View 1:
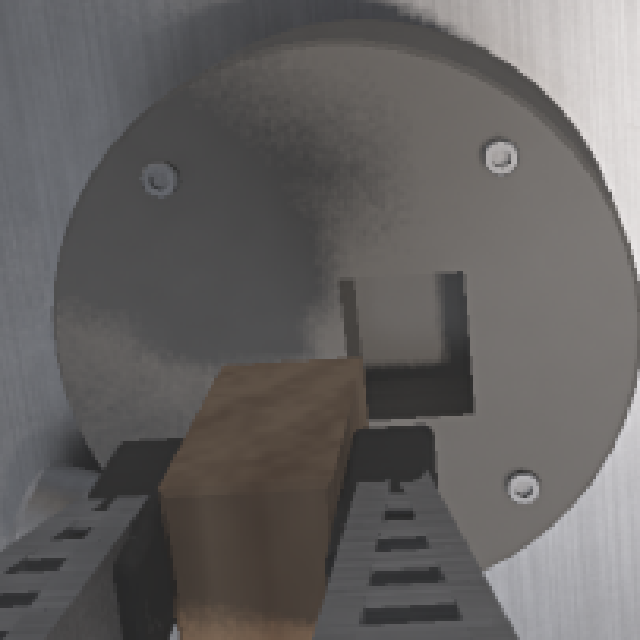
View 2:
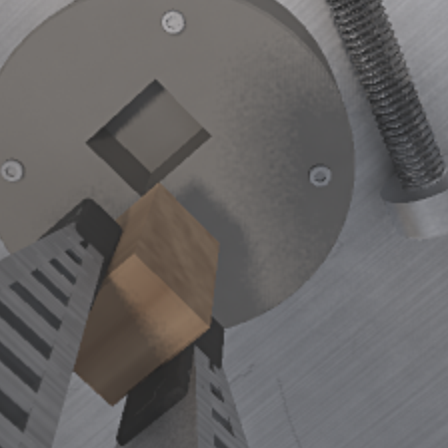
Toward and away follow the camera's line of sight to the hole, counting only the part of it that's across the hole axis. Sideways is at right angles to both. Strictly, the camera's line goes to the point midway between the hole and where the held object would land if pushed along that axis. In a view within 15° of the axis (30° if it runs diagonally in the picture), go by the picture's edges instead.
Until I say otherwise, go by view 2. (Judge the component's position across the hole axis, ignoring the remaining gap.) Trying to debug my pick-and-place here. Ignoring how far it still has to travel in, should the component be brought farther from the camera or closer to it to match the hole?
Closer

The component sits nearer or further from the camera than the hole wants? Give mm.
Further, 6.2 mm.

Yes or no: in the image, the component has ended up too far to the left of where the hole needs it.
No

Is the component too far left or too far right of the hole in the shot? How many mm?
Right, 7.3 mm
